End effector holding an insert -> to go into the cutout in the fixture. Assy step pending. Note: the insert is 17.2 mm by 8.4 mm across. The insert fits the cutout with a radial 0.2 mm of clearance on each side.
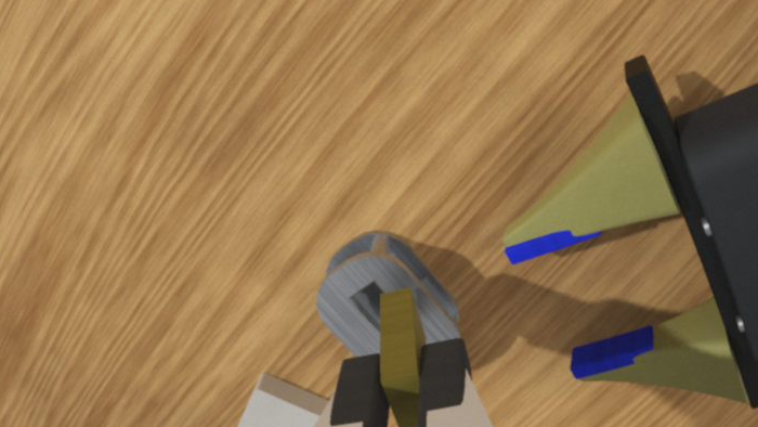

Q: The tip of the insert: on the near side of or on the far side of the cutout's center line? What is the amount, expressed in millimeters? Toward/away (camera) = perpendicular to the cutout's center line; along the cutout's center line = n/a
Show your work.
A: Tip at (403, 315), cutout at (381, 312)
Gap along the axis ≈ 8.0 mm
Pushed straight in, it lands at (404, 302)
Its miss has a component of 12.8 px to the near side
Scale that way ≈ 3.06 px/mm
Offset = 12.8 / 3.06 = 4.2 mm
So: 4.2 mm to the near side
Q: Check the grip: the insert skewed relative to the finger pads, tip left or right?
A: left
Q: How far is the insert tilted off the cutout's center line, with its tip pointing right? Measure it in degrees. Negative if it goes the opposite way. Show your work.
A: Tip at (403, 315)
30 mm back along its center line: (407, 389)
If it were straight, that would be at (397, 378)
The difference has a component of 11.8 px right
At about 4.33 px/mm, that's 11.8 / 4.33 = 2.7 mm
Its back end leans asin(2.7 / 30) = 5° that way, so its tip points left
So: -5
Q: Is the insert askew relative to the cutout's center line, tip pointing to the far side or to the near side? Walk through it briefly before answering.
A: Tip at (403, 315)
30 mm back along its center line: (407, 389)
If it were straight, that would be at (397, 378)
The difference has a component of 10.8 px to the far side
At about 3.45 px/mm, that's 10.8 / 3.45 = 3.1 mm
Its back end leans asin(3.1 / 30) = 6° that way, so its tip points to the near side
So: near side
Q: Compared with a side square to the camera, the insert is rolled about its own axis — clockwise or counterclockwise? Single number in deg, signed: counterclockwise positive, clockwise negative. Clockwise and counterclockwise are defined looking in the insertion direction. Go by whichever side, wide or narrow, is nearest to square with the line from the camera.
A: 12
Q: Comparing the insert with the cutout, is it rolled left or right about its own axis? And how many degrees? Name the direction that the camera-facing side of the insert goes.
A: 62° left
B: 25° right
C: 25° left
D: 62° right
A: B
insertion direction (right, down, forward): [0.02, -0.24, 0.97]
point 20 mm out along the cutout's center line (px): (376, 349)
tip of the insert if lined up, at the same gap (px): (379, 326)
